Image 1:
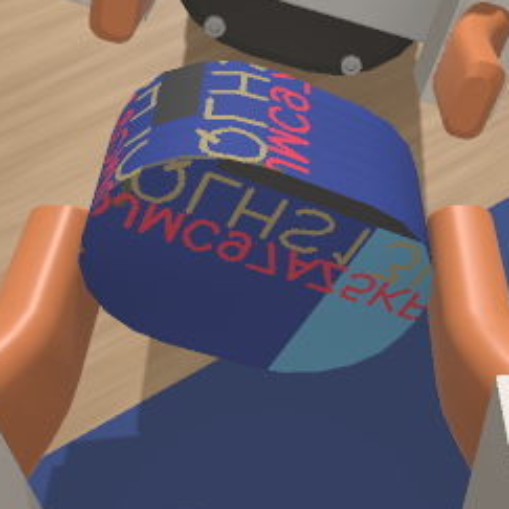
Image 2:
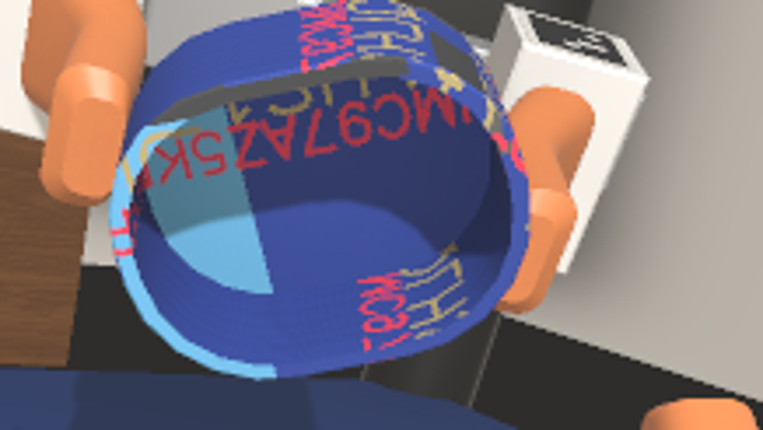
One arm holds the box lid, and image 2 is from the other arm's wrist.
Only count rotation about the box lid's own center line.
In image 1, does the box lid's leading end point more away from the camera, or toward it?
away
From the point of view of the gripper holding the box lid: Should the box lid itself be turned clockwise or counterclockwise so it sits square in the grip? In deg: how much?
27.3° counterclockwise
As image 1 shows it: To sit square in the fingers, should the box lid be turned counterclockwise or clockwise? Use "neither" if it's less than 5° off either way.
counterclockwise
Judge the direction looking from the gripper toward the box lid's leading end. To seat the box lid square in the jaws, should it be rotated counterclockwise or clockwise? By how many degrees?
27.3° counterclockwise
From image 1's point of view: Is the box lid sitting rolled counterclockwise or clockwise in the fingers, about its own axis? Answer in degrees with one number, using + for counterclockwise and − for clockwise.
-27.3
